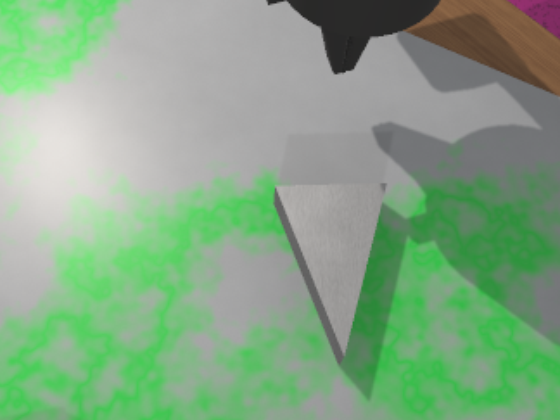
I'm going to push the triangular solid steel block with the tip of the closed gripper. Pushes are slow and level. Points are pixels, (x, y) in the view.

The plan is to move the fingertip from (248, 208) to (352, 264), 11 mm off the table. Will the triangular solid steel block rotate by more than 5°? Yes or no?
No
